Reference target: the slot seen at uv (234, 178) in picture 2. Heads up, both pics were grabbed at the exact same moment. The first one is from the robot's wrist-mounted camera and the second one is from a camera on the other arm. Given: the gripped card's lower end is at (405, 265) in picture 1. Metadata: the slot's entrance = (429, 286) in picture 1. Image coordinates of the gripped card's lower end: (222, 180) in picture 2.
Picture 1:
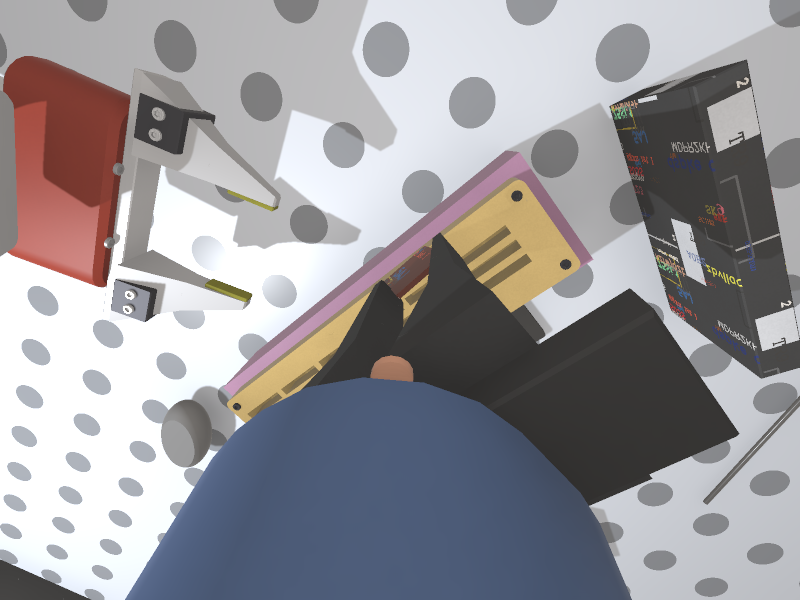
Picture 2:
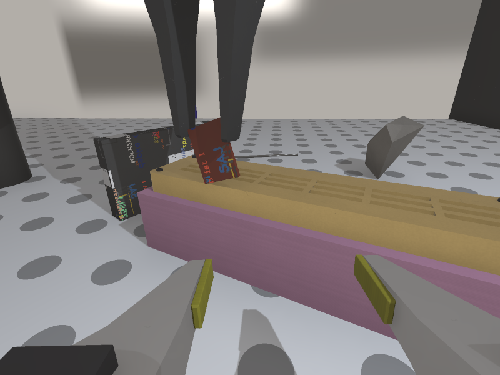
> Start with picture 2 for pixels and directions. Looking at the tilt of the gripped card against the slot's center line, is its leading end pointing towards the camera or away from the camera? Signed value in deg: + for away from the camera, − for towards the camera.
-14

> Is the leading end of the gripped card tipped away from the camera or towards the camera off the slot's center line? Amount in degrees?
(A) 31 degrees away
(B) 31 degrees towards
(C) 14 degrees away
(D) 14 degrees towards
D

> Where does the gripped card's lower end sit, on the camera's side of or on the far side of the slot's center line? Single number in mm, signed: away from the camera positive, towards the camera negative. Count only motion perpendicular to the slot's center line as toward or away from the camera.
-14

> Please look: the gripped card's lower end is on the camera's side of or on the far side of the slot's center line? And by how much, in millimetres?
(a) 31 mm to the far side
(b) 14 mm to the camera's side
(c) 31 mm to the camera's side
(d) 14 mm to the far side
b

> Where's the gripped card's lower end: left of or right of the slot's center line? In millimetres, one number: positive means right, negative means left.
-8

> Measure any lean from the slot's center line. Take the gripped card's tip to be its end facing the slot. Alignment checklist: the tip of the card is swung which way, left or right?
right

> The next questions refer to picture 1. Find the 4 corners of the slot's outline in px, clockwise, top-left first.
(404, 298), (449, 266), (455, 273), (410, 305)

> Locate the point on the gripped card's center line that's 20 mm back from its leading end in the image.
(415, 271)

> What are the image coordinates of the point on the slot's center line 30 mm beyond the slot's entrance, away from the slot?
(425, 312)

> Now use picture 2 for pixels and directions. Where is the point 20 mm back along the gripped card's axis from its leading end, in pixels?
(211, 145)

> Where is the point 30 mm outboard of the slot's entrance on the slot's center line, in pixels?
(233, 128)

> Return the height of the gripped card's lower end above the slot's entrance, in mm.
4

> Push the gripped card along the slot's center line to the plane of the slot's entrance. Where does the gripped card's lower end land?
(222, 187)

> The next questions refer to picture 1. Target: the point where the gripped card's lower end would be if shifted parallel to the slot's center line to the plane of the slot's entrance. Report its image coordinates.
(406, 262)
